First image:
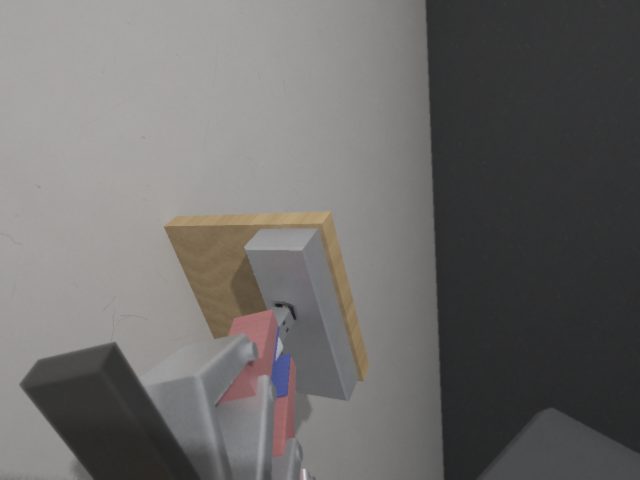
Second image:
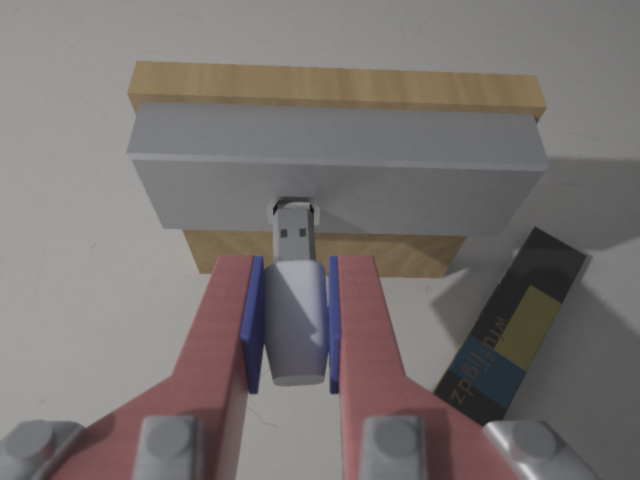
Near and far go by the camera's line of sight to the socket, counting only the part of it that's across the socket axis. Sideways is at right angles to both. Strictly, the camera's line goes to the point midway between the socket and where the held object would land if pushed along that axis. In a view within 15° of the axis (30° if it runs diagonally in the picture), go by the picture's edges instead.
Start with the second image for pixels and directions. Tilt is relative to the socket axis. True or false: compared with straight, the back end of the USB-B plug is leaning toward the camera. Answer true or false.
false
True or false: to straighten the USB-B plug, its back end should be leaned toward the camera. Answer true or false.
true
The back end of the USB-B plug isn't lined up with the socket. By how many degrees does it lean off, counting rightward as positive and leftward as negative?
+3°
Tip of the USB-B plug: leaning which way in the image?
Left
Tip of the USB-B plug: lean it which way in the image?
Right
